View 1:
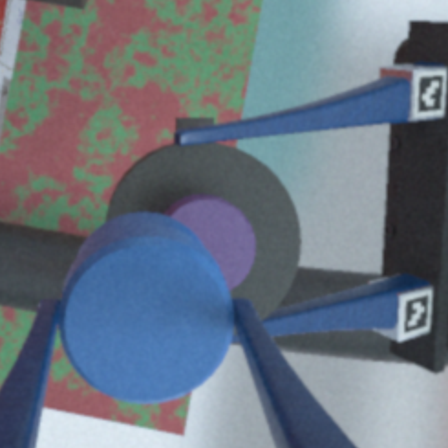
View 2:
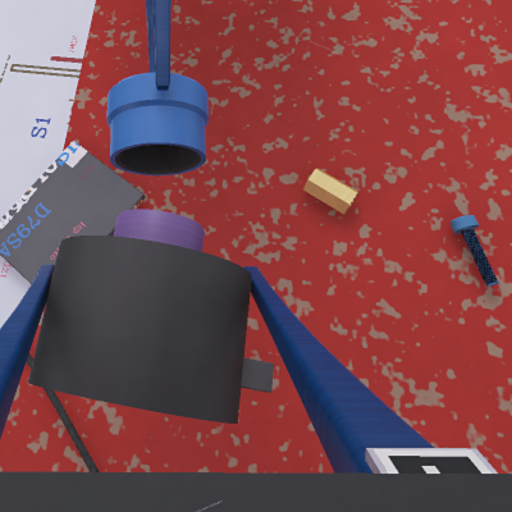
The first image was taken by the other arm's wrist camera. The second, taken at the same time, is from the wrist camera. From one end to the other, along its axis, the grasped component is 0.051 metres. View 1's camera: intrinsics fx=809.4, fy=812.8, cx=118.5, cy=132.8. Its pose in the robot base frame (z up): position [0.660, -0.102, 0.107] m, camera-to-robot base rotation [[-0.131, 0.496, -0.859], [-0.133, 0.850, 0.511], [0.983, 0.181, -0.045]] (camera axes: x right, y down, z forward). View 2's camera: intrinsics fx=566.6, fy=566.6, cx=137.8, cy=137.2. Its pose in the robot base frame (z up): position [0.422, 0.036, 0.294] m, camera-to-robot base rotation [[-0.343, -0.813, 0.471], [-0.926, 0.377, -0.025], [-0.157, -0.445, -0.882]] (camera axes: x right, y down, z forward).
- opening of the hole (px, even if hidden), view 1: (142, 281)
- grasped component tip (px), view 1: (206, 247)
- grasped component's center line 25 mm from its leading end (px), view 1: (198, 236)
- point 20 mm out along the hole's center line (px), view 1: (140, 255)
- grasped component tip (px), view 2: (161, 222)
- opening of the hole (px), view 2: (158, 160)
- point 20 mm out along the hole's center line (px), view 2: (158, 214)
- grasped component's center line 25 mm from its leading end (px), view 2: (147, 304)
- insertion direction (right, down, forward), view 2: [0.01, -0.92, 0.38]
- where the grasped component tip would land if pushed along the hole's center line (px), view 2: (160, 141)
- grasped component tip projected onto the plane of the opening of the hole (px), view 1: (218, 281)
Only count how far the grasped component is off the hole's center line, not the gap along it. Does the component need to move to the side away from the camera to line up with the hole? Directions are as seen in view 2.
Yes
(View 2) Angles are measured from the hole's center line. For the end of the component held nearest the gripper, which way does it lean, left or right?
left
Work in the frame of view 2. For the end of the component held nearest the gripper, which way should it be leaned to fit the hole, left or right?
right
